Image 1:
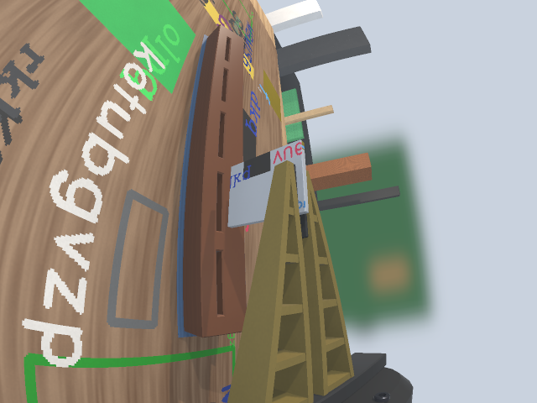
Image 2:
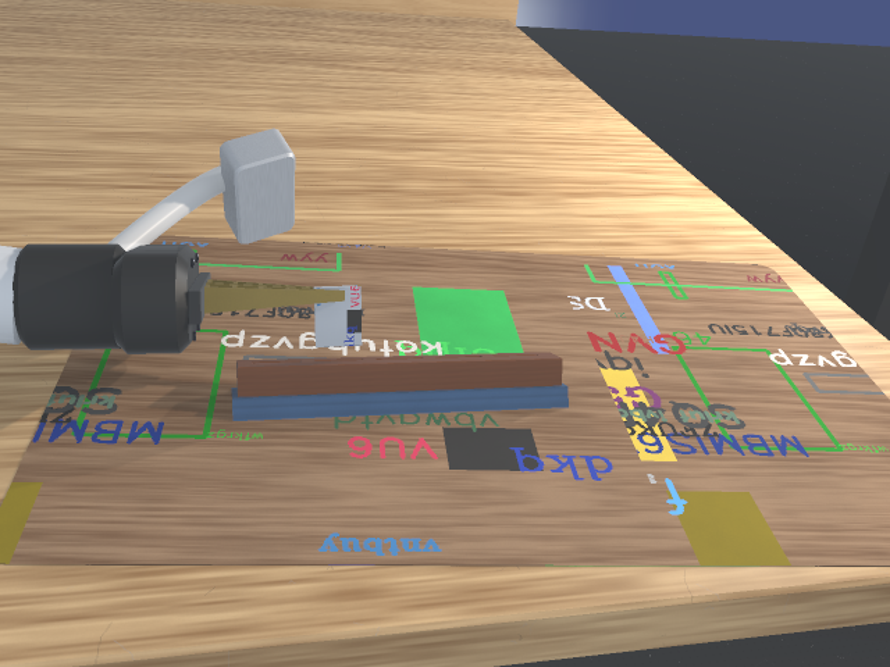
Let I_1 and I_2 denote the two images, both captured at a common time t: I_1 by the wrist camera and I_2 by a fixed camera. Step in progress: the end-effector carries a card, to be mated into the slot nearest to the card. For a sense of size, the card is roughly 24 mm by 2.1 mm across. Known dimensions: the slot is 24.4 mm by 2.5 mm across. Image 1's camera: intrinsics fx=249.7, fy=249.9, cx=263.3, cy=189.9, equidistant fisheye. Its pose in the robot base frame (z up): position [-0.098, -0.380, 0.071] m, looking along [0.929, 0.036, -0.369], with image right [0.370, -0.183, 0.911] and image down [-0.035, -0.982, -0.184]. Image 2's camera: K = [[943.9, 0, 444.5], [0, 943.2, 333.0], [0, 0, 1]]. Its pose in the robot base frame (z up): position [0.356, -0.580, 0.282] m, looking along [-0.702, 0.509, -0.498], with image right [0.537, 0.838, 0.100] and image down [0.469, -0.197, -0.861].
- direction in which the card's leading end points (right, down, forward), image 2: [-0.01, 0.96, 0.28]
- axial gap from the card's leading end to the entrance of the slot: 7.4 mm
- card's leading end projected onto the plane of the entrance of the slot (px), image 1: (220, 201)
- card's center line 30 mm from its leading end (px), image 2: (337, 290)
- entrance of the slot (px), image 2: (339, 360)
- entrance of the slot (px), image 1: (220, 201)
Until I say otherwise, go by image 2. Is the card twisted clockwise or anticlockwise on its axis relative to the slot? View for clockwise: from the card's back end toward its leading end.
clockwise
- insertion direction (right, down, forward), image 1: [-0.69, 0.29, 0.66]
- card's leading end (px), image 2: (338, 346)
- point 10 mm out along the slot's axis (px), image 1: (235, 194)
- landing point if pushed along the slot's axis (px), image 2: (338, 360)
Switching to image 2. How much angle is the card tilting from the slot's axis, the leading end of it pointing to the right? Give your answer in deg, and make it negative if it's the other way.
1
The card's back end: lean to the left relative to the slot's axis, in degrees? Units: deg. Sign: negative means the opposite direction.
1
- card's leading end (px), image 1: (231, 196)
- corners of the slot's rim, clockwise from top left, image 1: (218, 172), (223, 174), (222, 231), (217, 230)
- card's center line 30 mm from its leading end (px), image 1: (299, 175)
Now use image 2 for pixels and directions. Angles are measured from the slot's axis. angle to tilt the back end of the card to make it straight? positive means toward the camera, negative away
-7°
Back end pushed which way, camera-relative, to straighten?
Away from the camera.
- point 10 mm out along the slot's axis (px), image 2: (339, 341)
